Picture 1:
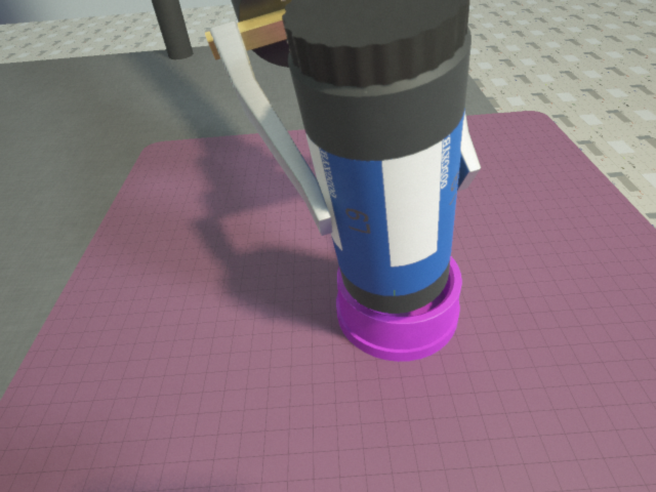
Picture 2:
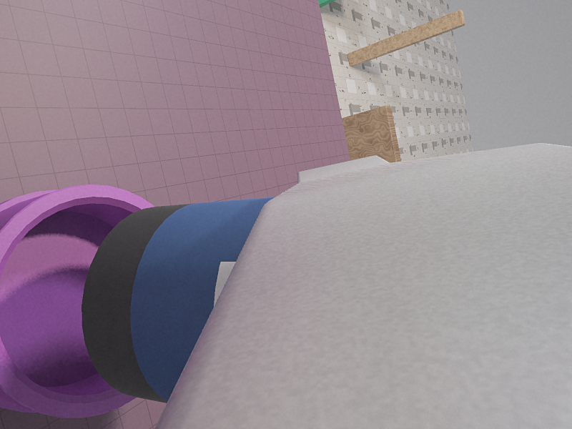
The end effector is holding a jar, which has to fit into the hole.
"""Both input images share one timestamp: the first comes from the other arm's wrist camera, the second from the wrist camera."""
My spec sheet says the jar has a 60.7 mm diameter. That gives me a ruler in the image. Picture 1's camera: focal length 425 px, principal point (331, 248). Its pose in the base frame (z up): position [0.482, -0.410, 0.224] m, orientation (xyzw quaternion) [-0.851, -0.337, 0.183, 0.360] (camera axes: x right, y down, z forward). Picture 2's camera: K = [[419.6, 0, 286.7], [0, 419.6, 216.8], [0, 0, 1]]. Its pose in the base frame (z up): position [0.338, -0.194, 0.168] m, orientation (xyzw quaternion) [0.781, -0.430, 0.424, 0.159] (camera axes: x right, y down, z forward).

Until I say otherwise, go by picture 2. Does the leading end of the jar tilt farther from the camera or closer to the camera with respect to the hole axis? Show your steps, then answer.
Leading end at (158, 298)
10 mm back along its center line: (181, 299)
If it were straight, that would be at (177, 297)
The difference has a component of 4.5 px farther from the camera
At about 2.51 px/mm, that's 4.5 / 2.51 = 1.8 mm
Its rear end leans asin(1.8 / 10) = 10° that way, so its leading end points closer to the camera
=> Closer

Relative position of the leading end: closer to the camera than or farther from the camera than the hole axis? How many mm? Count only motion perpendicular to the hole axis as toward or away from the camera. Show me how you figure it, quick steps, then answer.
Picture 2: leading end at (158, 298), hole at (106, 295)
Picture 1: leading end at (394, 268), hole at (398, 274)
Let g be the gap along the axis, d the offset away from picture 2's camera, and s the offset downward in picture 2
s ≈ 1.0 mm
In picture 2 it looks 15.9 mm out along the axis: 0.5 g + 0.87 d - 0.01 s = 15.9
In picture 1 it looks 2.9 mm out along the axis: 0.7 g - 0.71 d + 0.11 s = 2.9
Solving: g = 14.2 mm, d = 10.1 mm
=> 10.1 mm farther

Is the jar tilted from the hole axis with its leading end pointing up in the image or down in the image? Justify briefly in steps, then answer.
Leading end at (158, 298)
10 mm back along its center line: (181, 299)
If it were straight, that would be at (177, 297)
The difference has a component of 1.3 px down in the image
At about 3.19 px/mm, that's 1.3 / 3.19 = 0.4 mm
Its rear end leans asin(0.4 / 10) = 2° that way, so its leading end points up in the image
=> Up

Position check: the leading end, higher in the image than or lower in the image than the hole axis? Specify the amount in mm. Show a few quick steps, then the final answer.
Leading end at (158, 298), hole at (106, 295)
Gap along the axis ≈ 14.4 mm
Pushed straight in, it lands at (133, 298)
Its miss has a component of 2.8 px down in the image
Scale that way ≈ 2.97 px/mm
Offset = 2.8 / 2.97 = 0.9 mm
=> 0.9 mm lower
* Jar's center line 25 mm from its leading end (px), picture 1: (392, 241)
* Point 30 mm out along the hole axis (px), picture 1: (400, 237)
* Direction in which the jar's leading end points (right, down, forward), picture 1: [0.16, 0.61, 0.78]
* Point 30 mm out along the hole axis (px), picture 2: (162, 294)
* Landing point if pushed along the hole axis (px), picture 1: (393, 285)

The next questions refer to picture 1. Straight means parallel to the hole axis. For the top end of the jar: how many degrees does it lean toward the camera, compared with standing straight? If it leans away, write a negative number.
+10°

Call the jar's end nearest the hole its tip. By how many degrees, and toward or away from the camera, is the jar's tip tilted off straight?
10 degrees, away from the camera.

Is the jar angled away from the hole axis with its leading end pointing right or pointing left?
Right
